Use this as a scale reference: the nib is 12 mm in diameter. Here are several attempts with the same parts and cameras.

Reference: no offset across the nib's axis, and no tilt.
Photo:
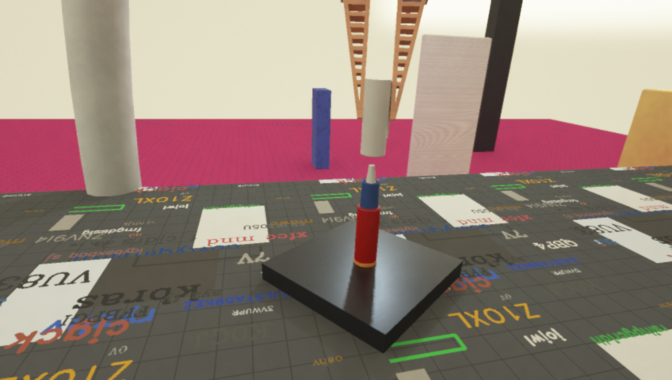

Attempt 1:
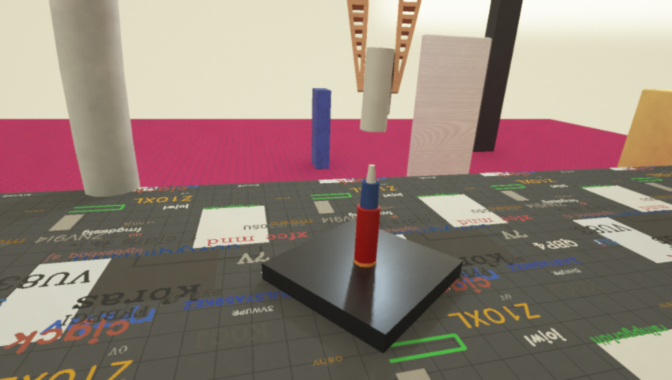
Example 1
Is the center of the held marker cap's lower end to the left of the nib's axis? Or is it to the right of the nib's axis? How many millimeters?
Left, 0.9 mm
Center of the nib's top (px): (371, 165)
